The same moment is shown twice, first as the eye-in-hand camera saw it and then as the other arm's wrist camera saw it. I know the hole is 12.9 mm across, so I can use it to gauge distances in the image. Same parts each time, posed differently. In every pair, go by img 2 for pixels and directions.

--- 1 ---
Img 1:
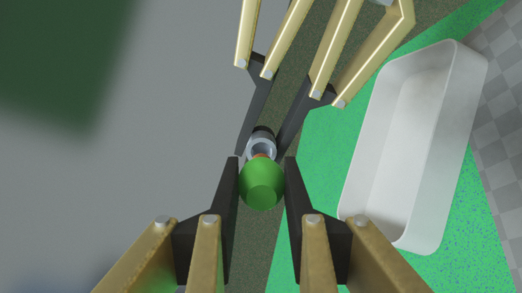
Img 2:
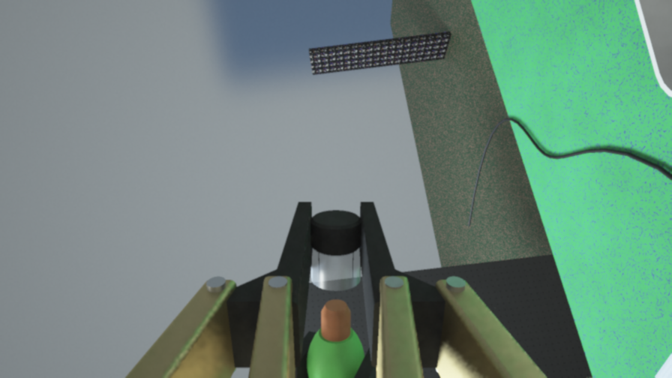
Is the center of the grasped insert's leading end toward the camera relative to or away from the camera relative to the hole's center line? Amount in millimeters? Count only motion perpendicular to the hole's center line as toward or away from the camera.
0.0 mm
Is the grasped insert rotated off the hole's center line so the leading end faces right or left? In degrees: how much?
0 degrees
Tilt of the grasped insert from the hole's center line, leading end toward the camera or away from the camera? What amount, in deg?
0 degrees
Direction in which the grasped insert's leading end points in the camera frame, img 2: [0.00, -0.96, -0.27]

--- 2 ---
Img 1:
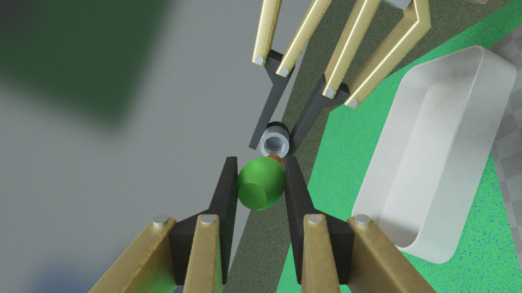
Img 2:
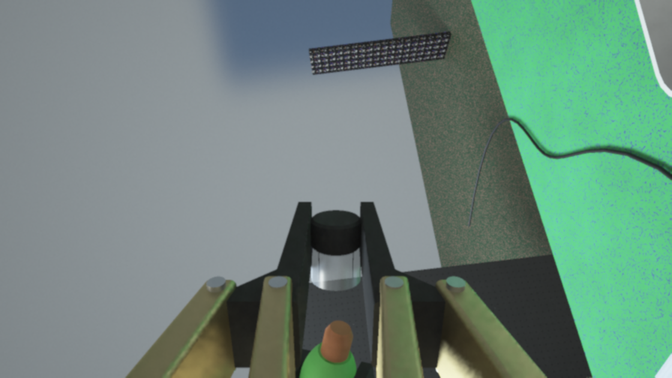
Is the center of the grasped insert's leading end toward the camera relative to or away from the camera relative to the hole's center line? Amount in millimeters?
0.0 mm
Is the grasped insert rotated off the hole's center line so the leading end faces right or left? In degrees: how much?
11 degrees right
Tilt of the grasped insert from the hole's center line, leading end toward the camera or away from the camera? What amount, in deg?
4 degrees toward
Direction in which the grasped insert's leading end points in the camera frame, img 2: [0.20, -0.92, -0.34]

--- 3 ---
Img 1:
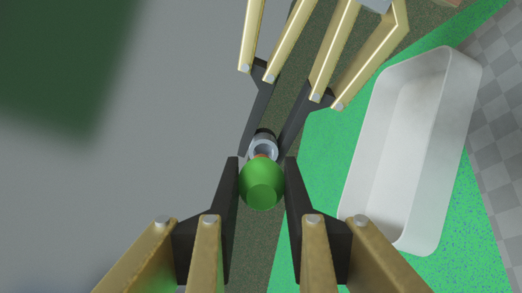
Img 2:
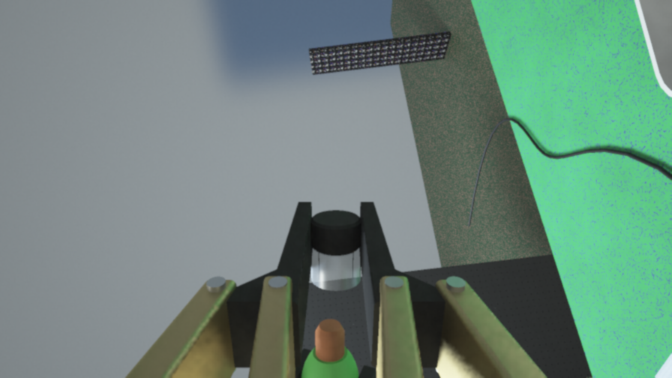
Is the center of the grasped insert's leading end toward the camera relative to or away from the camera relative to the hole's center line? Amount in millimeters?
2.1 mm toward
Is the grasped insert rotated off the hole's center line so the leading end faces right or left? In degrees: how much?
0 degrees
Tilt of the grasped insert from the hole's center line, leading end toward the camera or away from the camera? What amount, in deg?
0 degrees
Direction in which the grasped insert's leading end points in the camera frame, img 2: [0.00, -0.96, -0.27]

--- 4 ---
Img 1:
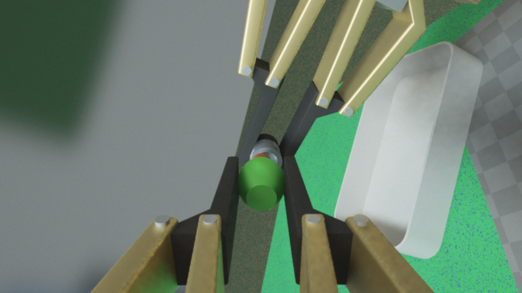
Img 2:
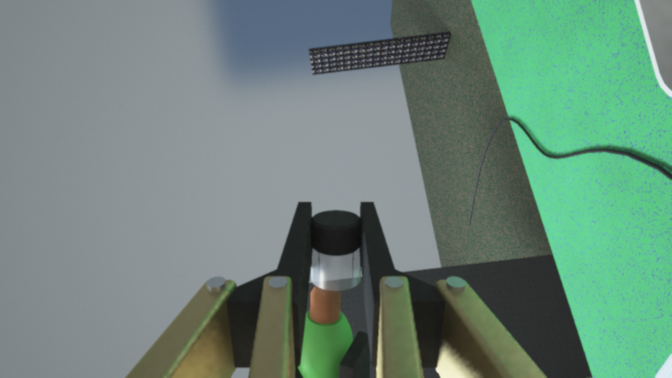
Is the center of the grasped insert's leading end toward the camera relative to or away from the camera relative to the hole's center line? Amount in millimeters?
1.3 mm toward
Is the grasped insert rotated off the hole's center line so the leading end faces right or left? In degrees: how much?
2 degrees right
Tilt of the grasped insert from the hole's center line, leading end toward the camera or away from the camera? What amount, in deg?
1 degree toward
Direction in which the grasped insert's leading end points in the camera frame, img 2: [0.04, -0.96, -0.29]

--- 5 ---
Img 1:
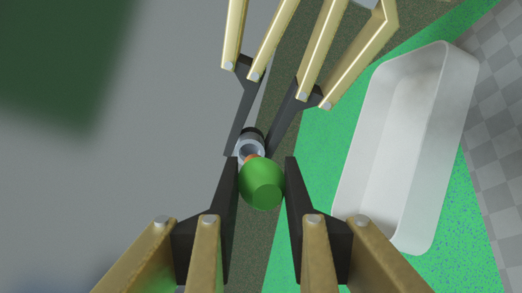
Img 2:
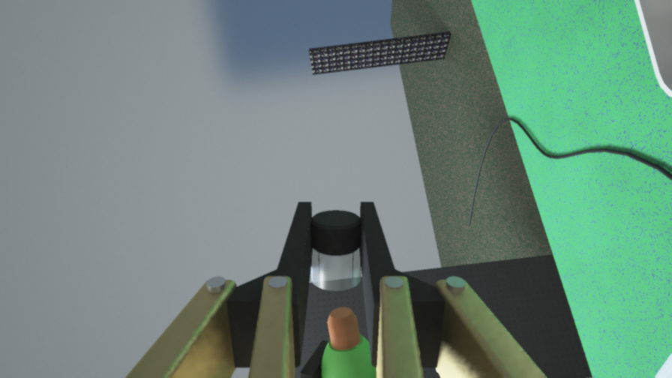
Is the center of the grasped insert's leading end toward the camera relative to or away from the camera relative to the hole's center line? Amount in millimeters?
1.9 mm toward
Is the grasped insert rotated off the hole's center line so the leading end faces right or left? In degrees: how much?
9 degrees left
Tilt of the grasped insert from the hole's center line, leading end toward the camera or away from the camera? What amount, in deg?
5 degrees away
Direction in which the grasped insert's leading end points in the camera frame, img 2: [-0.16, -0.97, -0.19]
